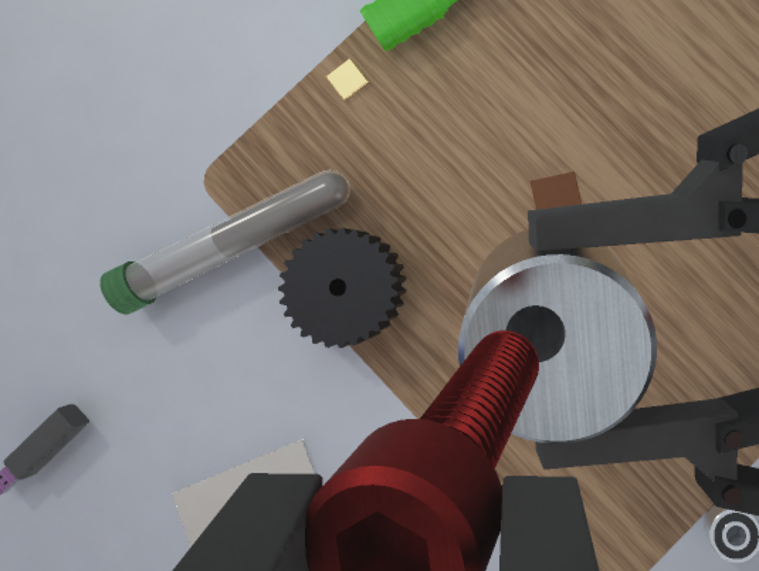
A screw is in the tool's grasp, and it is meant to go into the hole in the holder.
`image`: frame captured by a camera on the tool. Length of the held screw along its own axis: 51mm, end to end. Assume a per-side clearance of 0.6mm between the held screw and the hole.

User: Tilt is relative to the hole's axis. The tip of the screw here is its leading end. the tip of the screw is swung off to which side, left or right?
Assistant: right
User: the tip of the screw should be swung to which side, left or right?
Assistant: left
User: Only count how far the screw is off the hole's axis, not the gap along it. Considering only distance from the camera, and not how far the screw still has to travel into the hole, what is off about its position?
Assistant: It is too close to the camera
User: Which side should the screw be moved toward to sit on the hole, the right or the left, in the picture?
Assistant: right
